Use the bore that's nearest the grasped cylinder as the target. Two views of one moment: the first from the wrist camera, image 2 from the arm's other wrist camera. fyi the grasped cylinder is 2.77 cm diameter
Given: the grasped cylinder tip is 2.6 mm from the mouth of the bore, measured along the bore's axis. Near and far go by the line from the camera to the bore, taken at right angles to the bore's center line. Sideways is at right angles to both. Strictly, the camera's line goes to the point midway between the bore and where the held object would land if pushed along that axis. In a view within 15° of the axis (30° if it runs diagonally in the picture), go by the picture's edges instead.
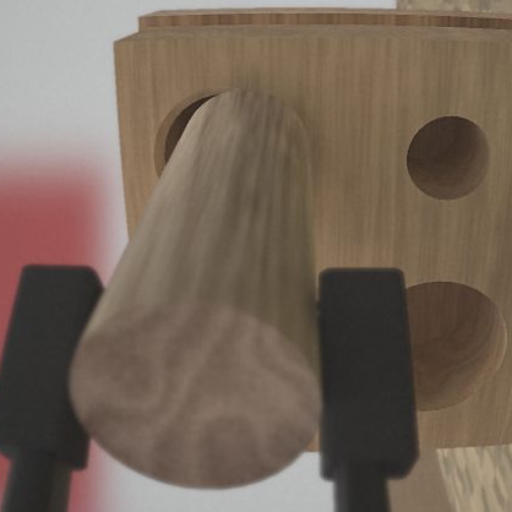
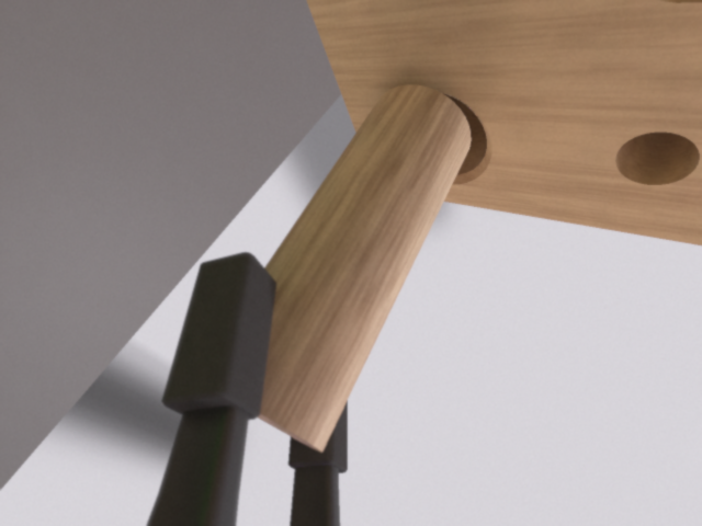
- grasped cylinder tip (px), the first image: [245, 151]
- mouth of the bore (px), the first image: [224, 158]
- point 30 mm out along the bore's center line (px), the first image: [206, 205]
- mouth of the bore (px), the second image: [434, 141]
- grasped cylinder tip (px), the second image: [419, 132]
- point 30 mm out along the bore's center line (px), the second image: [382, 220]
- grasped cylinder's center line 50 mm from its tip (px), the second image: [333, 281]
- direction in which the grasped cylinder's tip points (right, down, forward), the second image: [0.45, -0.79, 0.42]
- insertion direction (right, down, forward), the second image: [0.51, -0.77, 0.37]
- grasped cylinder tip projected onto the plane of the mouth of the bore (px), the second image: [423, 126]
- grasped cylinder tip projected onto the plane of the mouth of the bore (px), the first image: [246, 148]
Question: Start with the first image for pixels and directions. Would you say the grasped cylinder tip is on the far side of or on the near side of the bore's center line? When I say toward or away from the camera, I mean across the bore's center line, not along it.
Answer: near side
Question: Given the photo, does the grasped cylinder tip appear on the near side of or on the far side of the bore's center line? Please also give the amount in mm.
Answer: near side, 3.8 mm
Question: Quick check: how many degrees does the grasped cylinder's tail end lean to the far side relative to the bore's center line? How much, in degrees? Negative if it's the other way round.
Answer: 4
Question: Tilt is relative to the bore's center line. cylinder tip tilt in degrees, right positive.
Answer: -2
